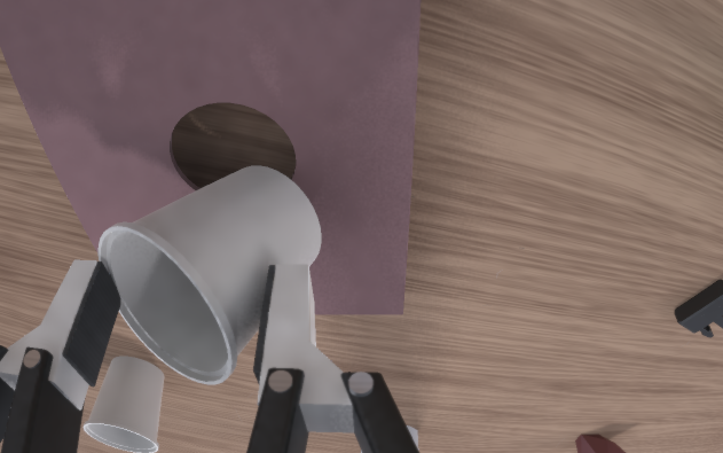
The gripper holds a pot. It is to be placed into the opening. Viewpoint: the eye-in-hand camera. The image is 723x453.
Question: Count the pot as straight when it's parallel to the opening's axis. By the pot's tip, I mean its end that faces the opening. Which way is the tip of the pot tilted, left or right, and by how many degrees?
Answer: Right, 30 degrees
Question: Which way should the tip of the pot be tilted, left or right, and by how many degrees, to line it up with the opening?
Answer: Left, 30 degrees
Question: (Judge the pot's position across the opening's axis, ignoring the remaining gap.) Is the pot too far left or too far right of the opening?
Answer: right
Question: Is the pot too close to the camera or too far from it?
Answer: Too far
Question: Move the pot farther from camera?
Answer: No
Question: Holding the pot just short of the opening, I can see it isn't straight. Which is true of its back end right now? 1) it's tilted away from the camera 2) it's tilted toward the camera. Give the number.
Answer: 2
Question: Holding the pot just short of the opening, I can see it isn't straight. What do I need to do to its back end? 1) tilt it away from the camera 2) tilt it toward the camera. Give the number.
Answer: 1
